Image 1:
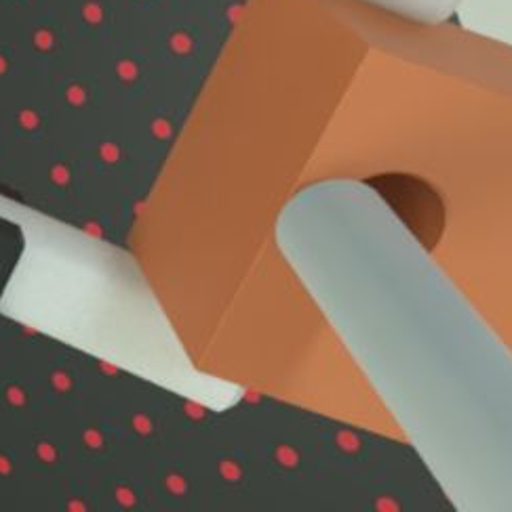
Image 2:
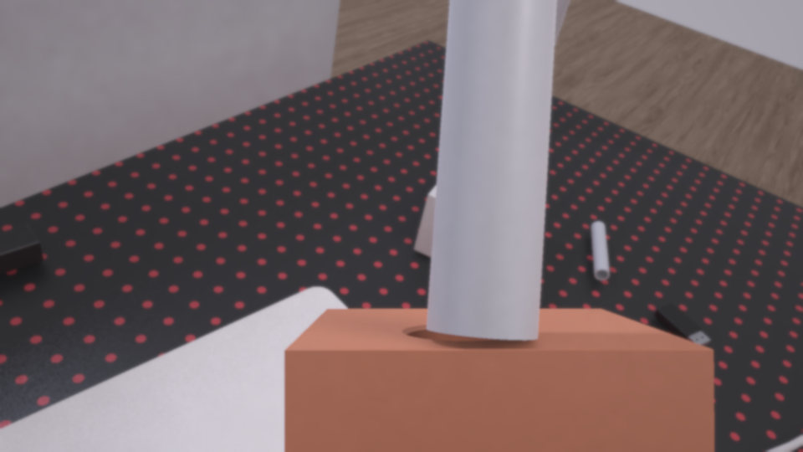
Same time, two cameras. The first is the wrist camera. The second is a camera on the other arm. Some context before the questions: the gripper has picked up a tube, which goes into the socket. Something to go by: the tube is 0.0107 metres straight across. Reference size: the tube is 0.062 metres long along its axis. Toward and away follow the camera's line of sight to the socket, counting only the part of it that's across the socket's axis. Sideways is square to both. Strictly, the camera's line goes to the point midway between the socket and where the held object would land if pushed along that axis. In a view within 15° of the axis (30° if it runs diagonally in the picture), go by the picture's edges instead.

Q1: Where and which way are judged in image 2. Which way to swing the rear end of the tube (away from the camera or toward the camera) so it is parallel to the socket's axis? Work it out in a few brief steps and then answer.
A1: If it were straight, the tube would be seen about 81° from end-on
It's seen about 86° from end-on
Its rear end leans 86 - 81 = 5° away from the camera, so its tip points toward the camera
=> Toward
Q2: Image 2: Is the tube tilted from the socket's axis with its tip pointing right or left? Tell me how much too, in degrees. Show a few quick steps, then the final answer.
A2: Tip at (481, 333)
30 mm back along its center line: (500, 32)
If it were straight, that would be at (480, 24)
The difference has a component of 20.7 px right
At about 10.2 px/mm, that's 20.7 / 10.2 = 2.0 mm
Its rear end leans asin(2.0 / 30) = 4° that way, so its tip points left
=> Left, 4°
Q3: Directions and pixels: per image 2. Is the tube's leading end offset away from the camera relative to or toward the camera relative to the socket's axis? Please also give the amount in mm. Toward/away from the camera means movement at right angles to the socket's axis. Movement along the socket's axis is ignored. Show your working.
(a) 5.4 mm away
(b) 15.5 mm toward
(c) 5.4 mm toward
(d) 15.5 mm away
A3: Image 2: tip at (481, 333), socket at (458, 331)
Image 1: tip at (331, 225), socket at (389, 226)
Let g be the gap along the axis, d the offset away from image 2's camera, and s the offset to the right in image 2
s ≈ 2.3 mm
In image 2 it looks -0.1 mm out along the axis: 0.99 g + 0.15 d = -0.1
In image 1 it looks -3.0 mm out along the axis: 0.58 g + 0.76 d + 0.29 s = -3.0
Solving: g = 0.7 mm, d = -5.4 mm
=> c
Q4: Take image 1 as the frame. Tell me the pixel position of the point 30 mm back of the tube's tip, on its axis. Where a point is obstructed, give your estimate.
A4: (492, 438)
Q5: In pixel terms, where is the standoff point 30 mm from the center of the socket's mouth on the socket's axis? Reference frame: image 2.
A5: (457, 48)
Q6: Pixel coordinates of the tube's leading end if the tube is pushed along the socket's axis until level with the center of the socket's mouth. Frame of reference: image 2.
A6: (481, 340)
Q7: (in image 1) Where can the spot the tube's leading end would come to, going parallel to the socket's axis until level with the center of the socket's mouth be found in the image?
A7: (328, 222)
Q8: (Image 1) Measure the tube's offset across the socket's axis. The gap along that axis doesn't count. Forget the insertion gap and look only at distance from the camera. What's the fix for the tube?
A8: Move it away from the camera.
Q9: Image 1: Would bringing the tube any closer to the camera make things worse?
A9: Yes
